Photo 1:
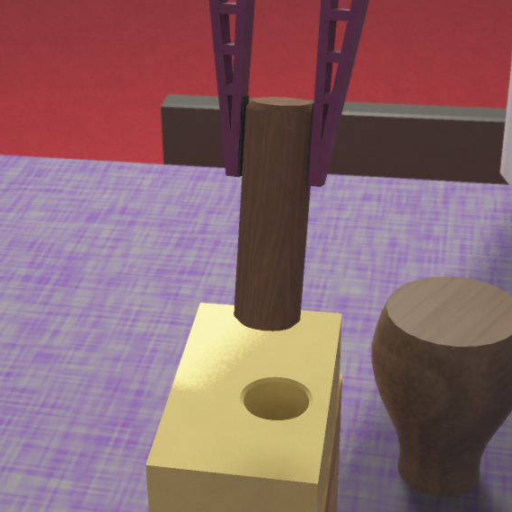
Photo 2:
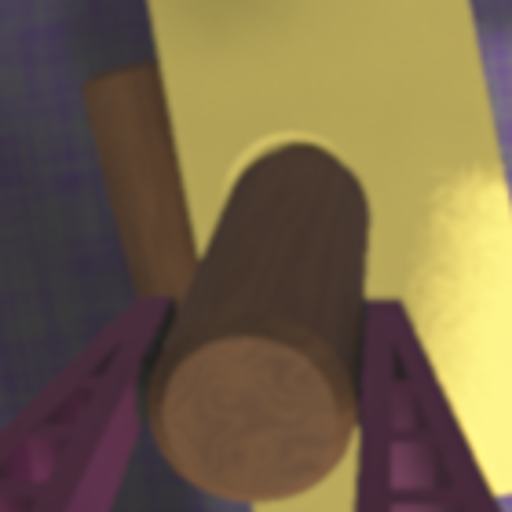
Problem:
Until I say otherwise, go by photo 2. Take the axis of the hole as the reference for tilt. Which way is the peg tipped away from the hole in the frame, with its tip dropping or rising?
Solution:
rising

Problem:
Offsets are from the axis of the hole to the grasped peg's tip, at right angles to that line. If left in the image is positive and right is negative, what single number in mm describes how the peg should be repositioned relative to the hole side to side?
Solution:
+3.7 mm

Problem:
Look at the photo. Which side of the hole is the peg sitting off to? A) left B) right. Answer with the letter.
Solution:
B

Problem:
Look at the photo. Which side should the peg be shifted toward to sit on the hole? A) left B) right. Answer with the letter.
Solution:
A
